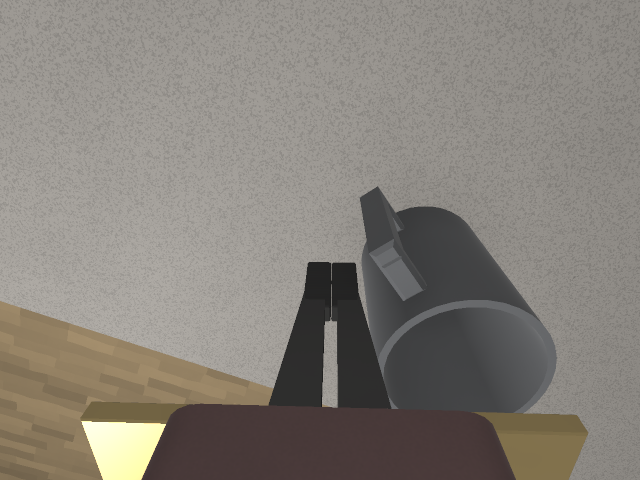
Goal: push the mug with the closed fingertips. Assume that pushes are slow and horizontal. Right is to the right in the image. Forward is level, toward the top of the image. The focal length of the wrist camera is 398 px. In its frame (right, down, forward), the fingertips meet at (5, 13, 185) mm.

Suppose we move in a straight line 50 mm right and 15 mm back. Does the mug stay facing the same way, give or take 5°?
No.

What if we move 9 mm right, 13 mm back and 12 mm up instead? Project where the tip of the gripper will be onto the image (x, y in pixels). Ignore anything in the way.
(351, 307)

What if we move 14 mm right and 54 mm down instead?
(355, 223)

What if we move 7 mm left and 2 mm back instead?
(315, 272)

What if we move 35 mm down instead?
(332, 237)

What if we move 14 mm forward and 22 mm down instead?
(332, 223)

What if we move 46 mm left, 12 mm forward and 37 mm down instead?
(247, 213)

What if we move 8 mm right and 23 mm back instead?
(346, 310)
